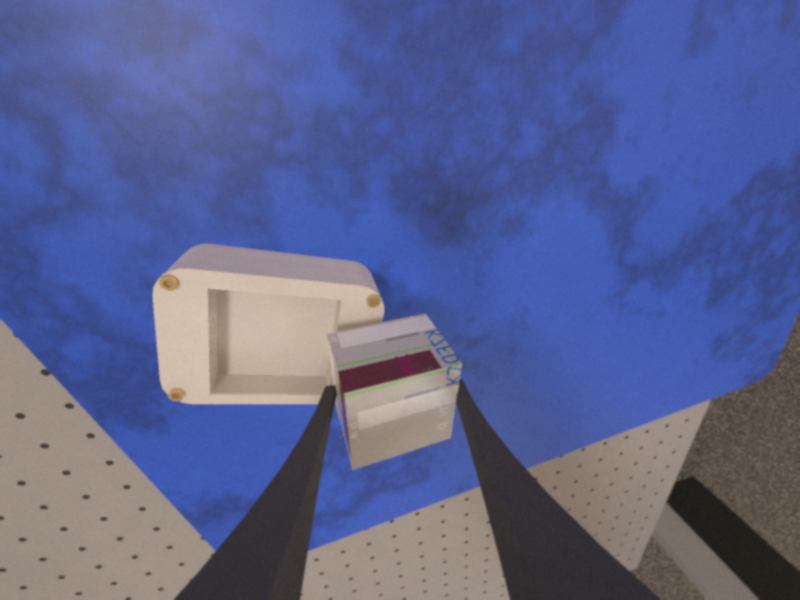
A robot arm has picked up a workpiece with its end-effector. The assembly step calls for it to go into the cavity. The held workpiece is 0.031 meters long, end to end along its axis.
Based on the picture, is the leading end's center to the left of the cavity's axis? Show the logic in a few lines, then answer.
Leading end at (378, 360), cavity at (274, 347)
Gap along the axis ≈ 5.8 mm
Pushed straight in, it lands at (376, 353)
Its miss has a component of 101.2 px right
Scale that way ≈ 2.45 px/mm
Offset = 101.2 / 2.45 = 41.3 mm
So: no
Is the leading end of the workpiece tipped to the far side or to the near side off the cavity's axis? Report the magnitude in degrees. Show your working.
Leading end at (378, 360)
30 mm back along its center line: (403, 416)
If it were straight, that would be at (394, 411)
The difference has a component of 6.9 px to the far side
At about 2.16 px/mm, that's 6.9 / 2.16 = 3.2 mm
Its tail end leans asin(3.2 / 30) = 6° that way, so its leading end points to the near side
So: near side, 6°
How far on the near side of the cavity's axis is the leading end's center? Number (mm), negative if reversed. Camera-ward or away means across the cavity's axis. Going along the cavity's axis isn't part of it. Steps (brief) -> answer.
Leading end at (378, 360), cavity at (274, 347)
Gap along the axis ≈ 5.8 mm
Pushed straight in, it lands at (376, 353)
Its miss has a component of 16.2 px to the far side
Scale that way ≈ 2.0 px/mm
Offset = 16.2 / 2.0 = 8.1 mm
So: -8.1
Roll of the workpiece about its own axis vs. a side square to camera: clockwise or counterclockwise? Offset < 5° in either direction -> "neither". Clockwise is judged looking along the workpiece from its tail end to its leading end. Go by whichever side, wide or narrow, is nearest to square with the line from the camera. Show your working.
Across its leading end, its midline runs from (331, 372) to (422, 350)
Square to the camera, that would run from (334, 381) to (421, 341)
So it's rolled about 17° clockwise
So: clockwise
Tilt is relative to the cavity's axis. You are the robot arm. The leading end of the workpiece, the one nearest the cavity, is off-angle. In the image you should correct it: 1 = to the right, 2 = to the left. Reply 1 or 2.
1
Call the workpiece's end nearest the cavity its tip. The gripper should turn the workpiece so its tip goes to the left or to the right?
So the tip goes to the right.
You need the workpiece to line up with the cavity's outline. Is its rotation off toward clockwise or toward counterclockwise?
It's off toward counterclockwise.
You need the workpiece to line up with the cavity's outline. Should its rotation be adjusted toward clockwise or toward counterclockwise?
It should be adjusted toward clockwise.
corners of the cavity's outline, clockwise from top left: (207, 288), (341, 300), (327, 394), (209, 394)
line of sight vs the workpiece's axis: 45°
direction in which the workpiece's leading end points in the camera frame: [-0.34, -0.51, 0.79]
